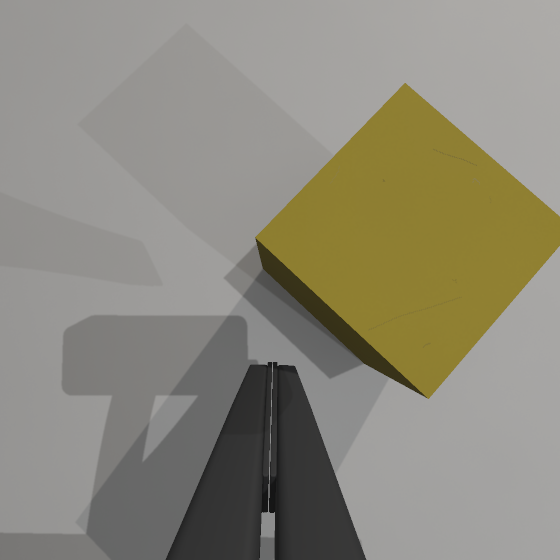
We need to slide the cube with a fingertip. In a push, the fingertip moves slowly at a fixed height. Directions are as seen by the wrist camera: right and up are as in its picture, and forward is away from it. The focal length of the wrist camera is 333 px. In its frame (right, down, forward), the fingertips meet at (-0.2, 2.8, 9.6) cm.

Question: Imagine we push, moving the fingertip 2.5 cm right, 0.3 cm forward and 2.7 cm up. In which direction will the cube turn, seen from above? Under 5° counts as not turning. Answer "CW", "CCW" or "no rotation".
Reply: no rotation
